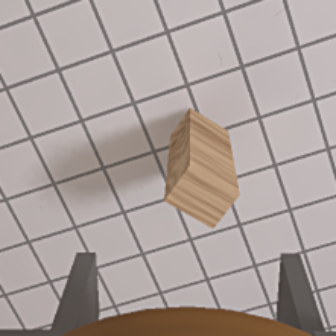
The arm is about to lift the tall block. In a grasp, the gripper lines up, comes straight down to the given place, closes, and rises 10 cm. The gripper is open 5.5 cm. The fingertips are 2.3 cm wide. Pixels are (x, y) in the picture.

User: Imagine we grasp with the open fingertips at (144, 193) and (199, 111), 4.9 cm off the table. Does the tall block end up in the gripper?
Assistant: Yes
